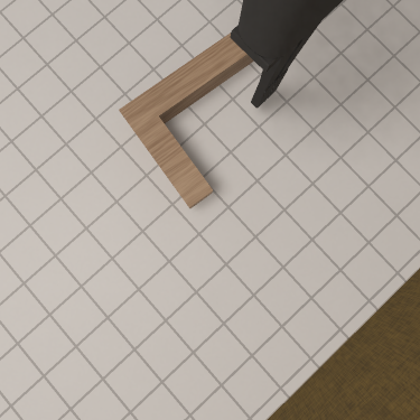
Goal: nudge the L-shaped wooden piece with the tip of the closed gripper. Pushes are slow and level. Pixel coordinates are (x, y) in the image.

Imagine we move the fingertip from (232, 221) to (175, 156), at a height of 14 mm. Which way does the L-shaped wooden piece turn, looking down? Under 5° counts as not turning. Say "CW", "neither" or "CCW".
CW
